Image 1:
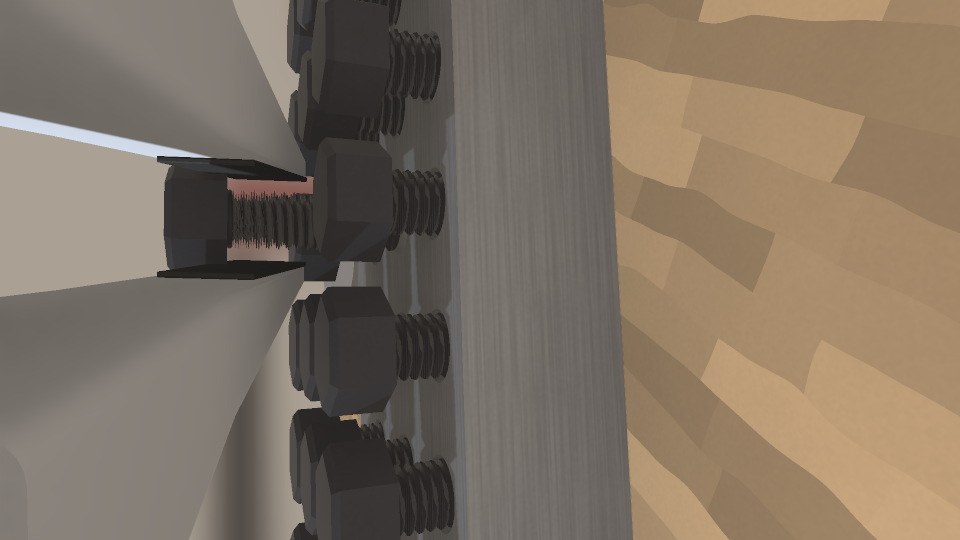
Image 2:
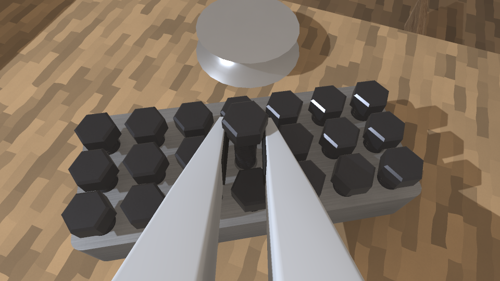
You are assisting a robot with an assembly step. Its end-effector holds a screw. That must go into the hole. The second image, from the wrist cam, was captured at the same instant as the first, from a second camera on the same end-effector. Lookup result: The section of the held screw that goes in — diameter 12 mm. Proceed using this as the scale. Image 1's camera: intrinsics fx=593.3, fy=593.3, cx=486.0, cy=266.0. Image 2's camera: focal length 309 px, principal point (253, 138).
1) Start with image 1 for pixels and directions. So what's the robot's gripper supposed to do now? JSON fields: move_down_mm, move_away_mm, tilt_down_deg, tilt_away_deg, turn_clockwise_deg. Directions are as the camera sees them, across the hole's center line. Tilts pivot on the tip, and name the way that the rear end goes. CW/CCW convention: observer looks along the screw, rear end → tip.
{"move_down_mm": -0.1, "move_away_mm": 0.0, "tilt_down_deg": 0, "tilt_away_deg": 0, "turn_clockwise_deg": 0}
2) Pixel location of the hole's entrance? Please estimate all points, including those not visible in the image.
(399, 224)
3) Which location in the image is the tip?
(394, 224)
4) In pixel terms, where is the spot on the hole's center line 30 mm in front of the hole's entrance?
(252, 219)
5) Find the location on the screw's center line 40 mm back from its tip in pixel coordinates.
(190, 217)
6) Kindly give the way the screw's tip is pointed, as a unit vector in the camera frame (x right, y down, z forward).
[0.91, 0.00, 0.40]
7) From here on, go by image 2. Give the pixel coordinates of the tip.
(245, 160)
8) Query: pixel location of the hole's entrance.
(245, 161)
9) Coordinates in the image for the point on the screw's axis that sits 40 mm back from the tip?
(245, 121)
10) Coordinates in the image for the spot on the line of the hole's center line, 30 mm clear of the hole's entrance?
(245, 134)
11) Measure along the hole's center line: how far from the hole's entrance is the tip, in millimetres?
1.2 mm
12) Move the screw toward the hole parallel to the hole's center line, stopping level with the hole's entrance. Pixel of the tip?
(245, 161)
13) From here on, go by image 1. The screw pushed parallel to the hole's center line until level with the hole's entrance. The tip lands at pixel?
(399, 224)
